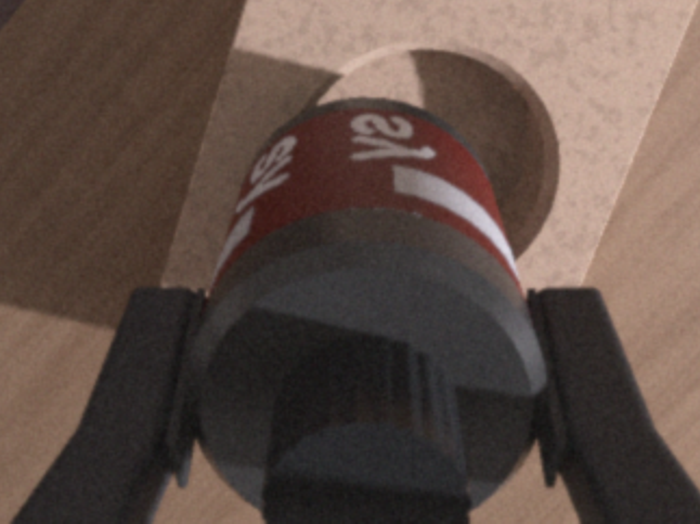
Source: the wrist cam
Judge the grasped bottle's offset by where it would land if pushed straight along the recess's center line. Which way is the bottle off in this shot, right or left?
It's off to the left.
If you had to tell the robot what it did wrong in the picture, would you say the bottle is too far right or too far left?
I'd say it's too far left.
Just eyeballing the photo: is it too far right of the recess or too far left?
It's too far left.
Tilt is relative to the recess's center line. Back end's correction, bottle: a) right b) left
a
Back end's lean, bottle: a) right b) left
b
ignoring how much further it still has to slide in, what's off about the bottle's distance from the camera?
it's too far
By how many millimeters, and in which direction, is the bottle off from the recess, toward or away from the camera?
2 mm away from the camera
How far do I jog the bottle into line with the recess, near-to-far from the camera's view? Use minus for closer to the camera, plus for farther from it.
-2 mm
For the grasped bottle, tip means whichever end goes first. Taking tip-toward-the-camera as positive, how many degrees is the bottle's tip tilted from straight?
2 degrees
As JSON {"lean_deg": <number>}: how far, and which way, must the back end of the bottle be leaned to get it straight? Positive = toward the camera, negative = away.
{"lean_deg": 2}
